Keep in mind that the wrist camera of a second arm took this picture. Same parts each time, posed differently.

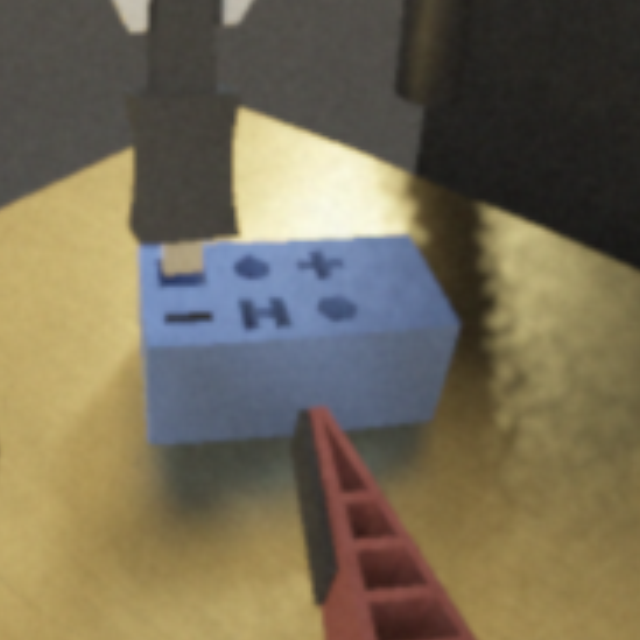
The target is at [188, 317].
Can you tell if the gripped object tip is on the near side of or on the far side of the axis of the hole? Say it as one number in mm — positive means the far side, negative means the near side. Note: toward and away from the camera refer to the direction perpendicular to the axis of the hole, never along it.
4

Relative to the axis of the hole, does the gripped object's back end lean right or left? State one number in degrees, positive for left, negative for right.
1
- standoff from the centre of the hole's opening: 15 mm

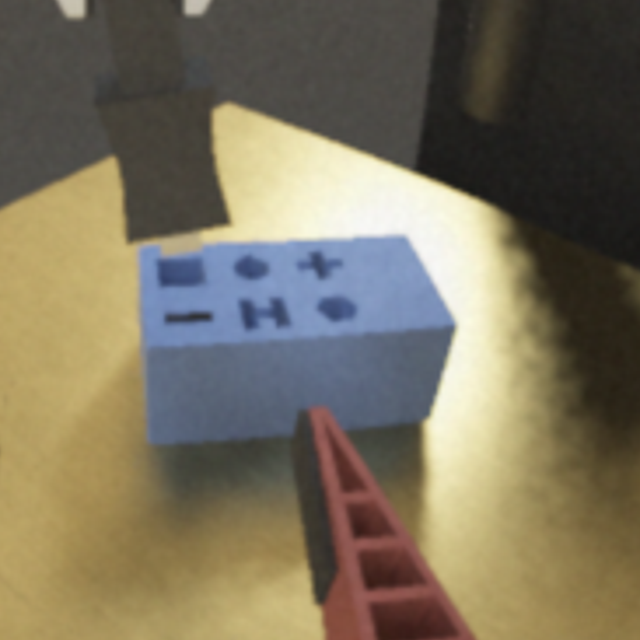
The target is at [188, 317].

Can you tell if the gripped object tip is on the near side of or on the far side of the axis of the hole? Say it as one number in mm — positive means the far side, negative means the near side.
1

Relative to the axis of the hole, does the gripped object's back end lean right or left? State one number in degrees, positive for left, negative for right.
9
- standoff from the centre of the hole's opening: 24 mm

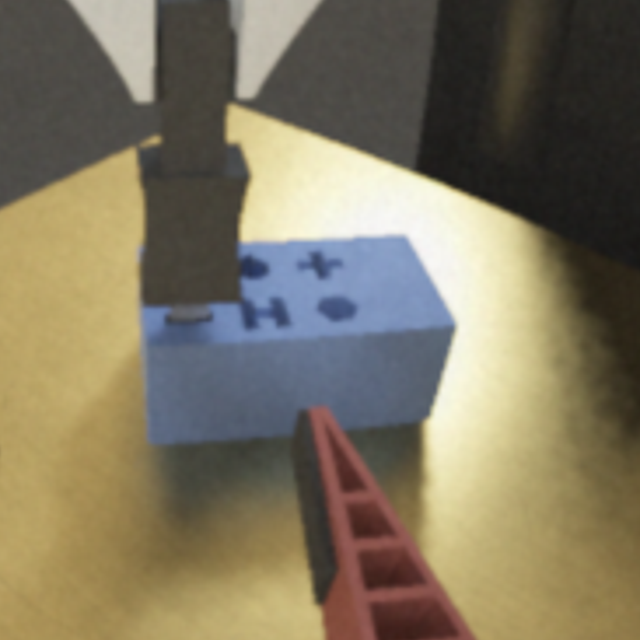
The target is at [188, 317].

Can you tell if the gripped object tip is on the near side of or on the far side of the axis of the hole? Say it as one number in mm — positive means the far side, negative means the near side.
0

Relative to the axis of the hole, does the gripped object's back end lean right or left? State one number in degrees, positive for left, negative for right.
0
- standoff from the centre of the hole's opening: 0 mm

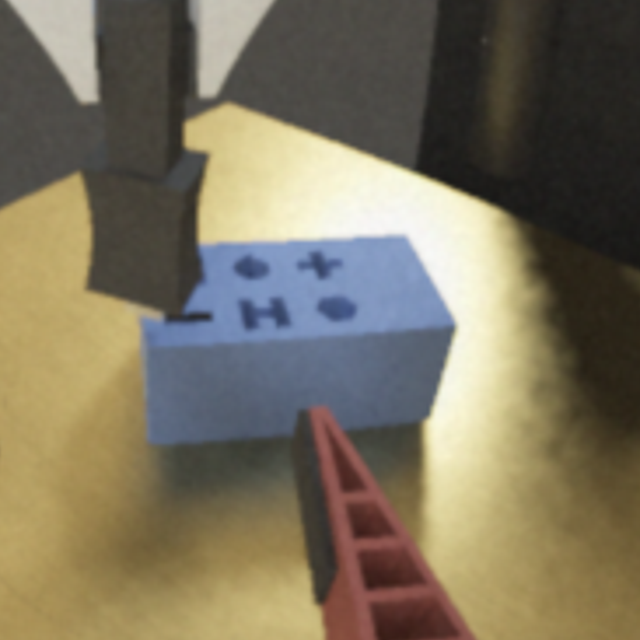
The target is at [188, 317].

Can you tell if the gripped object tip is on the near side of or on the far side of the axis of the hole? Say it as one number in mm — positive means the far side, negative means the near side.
-2

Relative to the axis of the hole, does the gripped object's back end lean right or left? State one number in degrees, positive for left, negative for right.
-1
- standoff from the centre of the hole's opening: 3 mm
